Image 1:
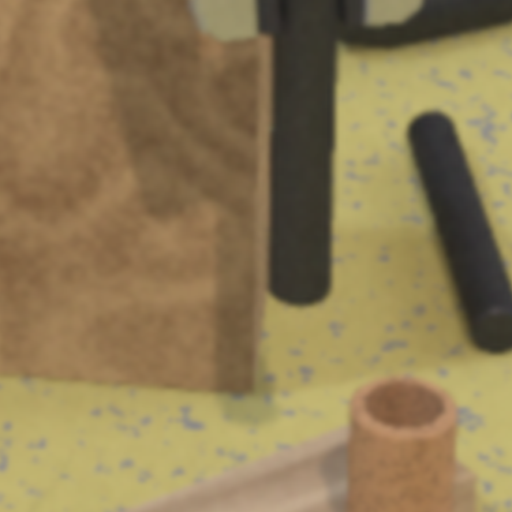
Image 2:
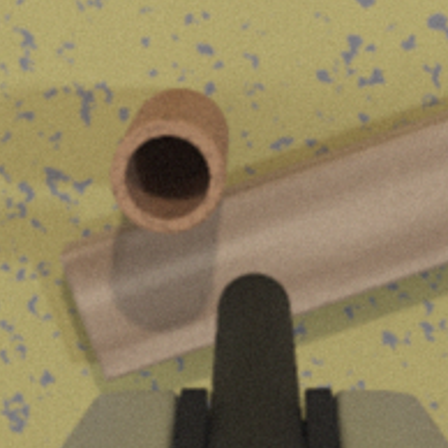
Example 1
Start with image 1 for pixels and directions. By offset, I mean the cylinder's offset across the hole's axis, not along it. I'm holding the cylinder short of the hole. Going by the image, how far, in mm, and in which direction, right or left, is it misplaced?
12.3 mm, left
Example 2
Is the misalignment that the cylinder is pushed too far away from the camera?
Yes
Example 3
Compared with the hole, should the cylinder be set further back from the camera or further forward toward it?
Further forward
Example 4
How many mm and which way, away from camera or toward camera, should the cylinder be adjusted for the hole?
8.3 mm toward the camera.
